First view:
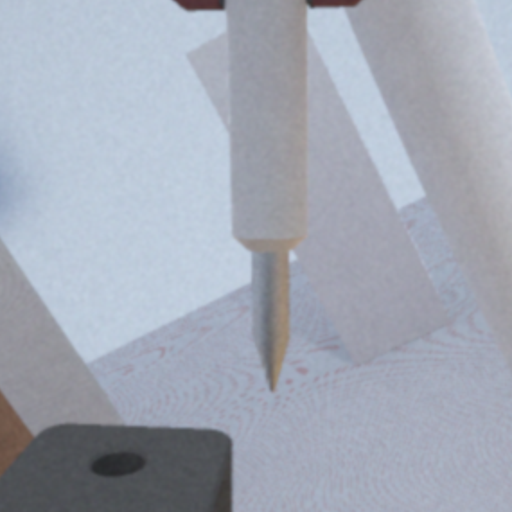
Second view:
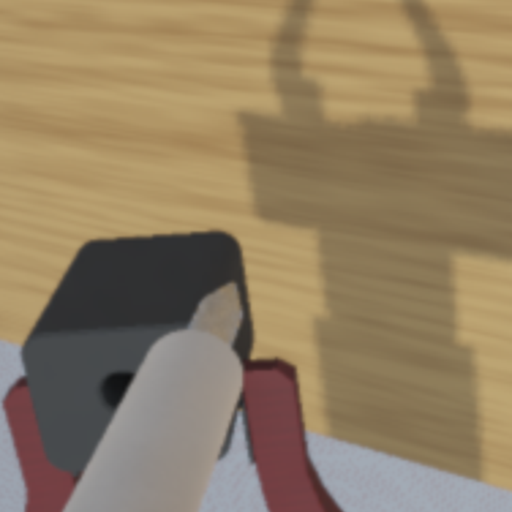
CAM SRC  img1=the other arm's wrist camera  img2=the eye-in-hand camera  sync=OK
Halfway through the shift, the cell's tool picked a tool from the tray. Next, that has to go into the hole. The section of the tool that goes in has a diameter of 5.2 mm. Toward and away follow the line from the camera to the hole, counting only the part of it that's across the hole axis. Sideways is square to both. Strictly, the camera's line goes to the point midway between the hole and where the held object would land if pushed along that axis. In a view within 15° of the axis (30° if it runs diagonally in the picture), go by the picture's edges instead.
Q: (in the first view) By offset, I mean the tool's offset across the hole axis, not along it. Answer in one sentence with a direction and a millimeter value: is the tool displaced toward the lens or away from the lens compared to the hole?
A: It is displaced 13.0 mm away from the lens.
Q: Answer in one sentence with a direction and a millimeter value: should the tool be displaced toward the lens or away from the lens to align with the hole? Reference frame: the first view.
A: It should be displaced 13.0 mm toward the lens.
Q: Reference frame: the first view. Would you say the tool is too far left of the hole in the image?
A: No
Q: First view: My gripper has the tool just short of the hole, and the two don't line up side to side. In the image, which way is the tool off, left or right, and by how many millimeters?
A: Right, 19.9 mm
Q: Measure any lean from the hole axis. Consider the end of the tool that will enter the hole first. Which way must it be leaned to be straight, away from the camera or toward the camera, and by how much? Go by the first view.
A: Away from the camera, 4.8°
